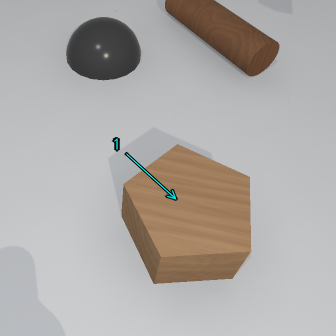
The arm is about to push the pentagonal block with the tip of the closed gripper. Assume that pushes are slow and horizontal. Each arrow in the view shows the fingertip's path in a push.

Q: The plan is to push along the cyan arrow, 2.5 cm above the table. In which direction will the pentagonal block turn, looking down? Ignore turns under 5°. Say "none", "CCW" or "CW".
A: none
